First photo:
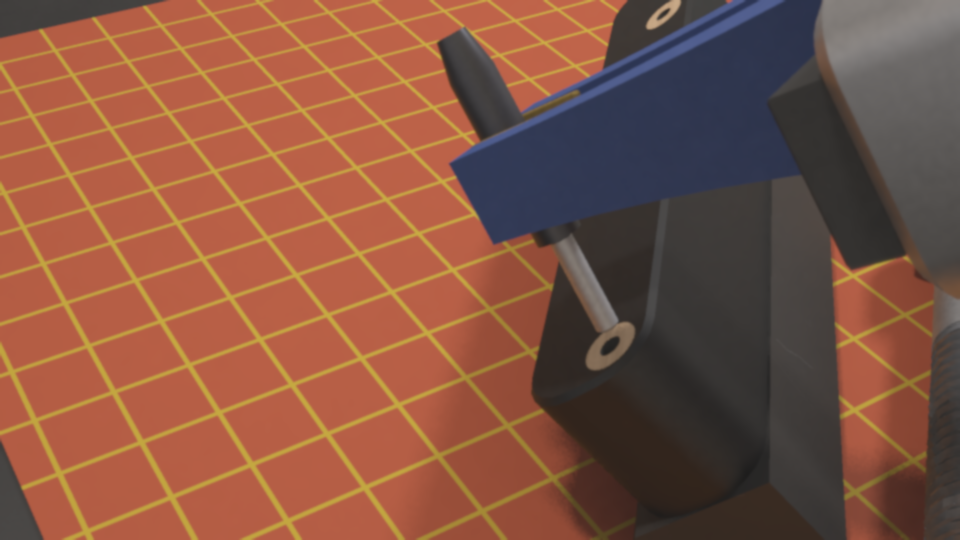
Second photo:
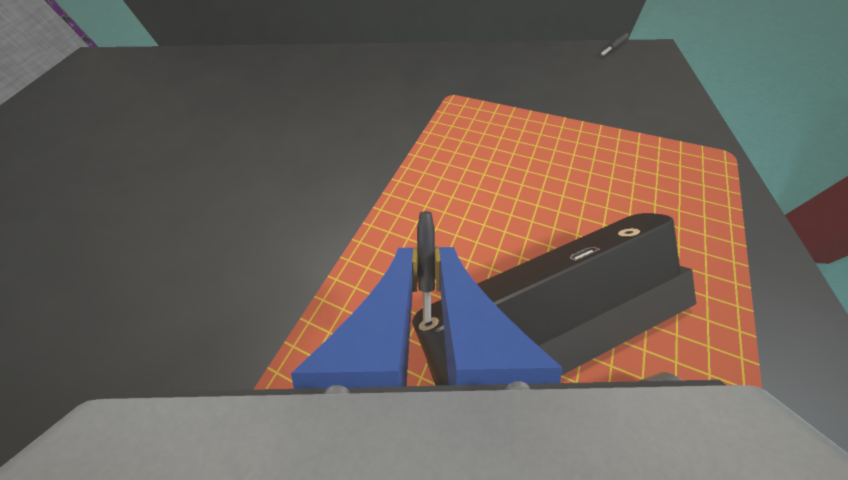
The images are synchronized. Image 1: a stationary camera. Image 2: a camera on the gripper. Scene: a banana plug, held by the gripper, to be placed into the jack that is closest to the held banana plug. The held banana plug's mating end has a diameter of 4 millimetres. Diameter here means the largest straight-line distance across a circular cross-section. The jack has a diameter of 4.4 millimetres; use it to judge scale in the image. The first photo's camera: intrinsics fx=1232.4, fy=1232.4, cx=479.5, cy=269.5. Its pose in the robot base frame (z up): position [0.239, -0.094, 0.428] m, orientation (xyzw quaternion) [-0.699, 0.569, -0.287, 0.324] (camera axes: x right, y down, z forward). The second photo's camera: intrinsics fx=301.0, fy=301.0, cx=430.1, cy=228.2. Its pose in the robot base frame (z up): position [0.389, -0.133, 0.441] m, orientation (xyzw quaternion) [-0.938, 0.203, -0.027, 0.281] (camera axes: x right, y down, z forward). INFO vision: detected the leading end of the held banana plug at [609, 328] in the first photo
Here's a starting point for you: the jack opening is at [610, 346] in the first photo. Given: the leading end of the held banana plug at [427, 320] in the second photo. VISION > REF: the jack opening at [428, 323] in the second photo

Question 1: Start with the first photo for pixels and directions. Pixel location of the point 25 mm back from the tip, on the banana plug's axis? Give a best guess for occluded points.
[538, 198]

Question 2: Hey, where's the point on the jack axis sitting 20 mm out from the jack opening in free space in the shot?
[533, 268]

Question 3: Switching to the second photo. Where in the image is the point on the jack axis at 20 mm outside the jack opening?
[415, 289]

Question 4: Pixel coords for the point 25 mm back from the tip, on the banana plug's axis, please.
[426, 274]

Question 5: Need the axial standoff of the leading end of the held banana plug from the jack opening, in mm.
3.3

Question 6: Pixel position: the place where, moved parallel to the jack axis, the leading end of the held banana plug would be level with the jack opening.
[429, 326]

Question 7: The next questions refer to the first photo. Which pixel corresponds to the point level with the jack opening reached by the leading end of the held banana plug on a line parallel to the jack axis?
[621, 341]

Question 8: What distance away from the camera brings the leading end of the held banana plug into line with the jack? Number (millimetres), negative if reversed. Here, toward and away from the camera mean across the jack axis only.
1.5

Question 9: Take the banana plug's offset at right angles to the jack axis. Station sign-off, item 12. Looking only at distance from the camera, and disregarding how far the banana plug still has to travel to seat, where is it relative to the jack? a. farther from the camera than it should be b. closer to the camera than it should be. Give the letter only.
b

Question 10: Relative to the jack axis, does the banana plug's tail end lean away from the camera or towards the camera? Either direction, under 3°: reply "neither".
away

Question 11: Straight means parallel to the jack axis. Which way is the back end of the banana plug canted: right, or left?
It's canted right.

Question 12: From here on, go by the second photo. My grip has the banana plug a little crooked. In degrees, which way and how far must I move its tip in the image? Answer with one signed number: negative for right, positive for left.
-17°

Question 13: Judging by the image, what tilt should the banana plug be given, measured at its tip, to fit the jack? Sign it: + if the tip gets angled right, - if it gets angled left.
17°
